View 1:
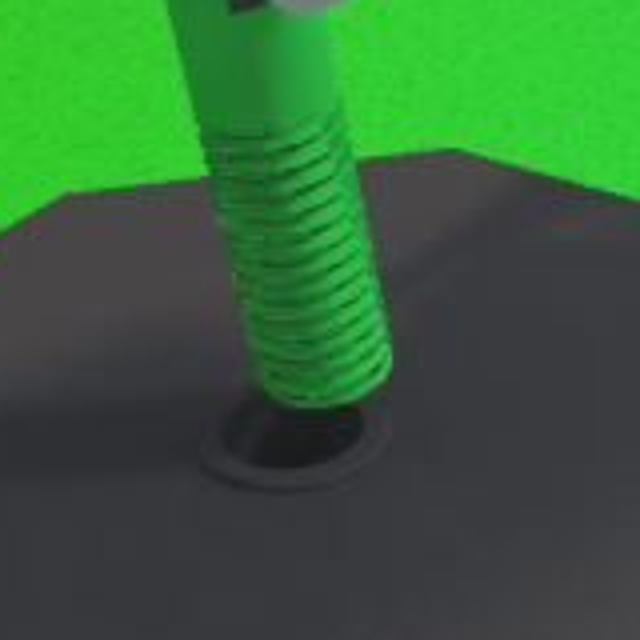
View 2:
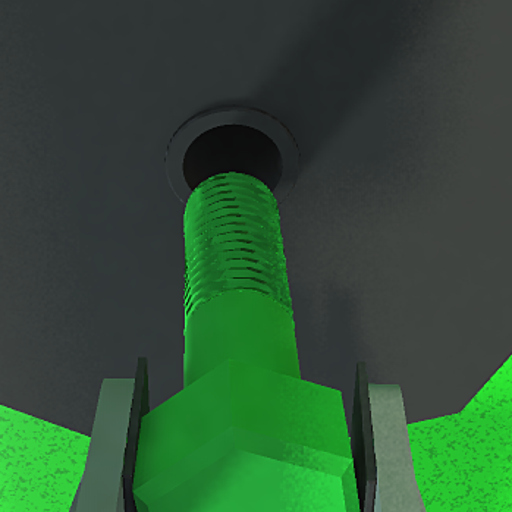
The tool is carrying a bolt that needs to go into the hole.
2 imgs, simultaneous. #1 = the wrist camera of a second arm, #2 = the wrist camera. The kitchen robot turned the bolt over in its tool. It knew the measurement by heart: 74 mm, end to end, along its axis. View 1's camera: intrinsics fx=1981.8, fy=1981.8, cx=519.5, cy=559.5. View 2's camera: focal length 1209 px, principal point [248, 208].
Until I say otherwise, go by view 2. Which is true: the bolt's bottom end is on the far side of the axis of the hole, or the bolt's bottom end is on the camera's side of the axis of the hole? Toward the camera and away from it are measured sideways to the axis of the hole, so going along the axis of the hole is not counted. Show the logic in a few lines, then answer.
View 2: tip at [231, 212], hole at [232, 167]
View 1: tip at [326, 370], hole at [291, 426]
Let g be the gap along the axis, d the offset away from view 2's camera, and s the offset to the right in view 2
s ≈ -0.4 mm
In view 2 it looks 7.5 mm out along the axis: 0.55 g + 0.84 d = 7.5
In view 1 it looks 6.0 mm out along the axis: 0.83 g + 0.3 d + 0.47 s = 6.0
Solving: g = 5.5 mm, d = 5.3 mm
Answer: Far side

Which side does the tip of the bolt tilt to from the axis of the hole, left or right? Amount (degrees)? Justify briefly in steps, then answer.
Tip at [231, 212]
50 mm back along its center line: [243, 400]
If it were straight, that would be at [237, 429]
The difference has a component of 7.5 px right
At about 7.59 px/mm, that's 7.5 / 7.59 = 1.0 mm
Its rear end leans asin(1.0 / 50) = 1° that way, so its tip points left
Answer: 1 degree left

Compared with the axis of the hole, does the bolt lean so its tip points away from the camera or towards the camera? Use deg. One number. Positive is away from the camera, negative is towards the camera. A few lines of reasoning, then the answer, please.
Tip at [231, 212]
50 mm back along its center line: [243, 400]
If it were straight, that would be at [237, 429]
The difference has a component of 27.2 px towards the camera
At about 5.46 px/mm, that's 27.2 / 5.46 = 5.0 mm
Its rear end leans asin(5.0 / 50) = 6° that way, so its tip points away from the camera
Answer: 6
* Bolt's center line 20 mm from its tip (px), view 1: [293, 221]
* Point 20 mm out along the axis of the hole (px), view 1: [274, 276]
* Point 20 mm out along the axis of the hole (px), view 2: [234, 238]
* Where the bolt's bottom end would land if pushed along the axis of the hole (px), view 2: [231, 193]
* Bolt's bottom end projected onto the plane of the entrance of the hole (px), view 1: [330, 410]

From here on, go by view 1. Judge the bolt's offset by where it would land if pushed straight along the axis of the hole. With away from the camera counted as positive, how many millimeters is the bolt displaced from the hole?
2.6 mm

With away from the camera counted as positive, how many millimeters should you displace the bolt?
-2.6 mm
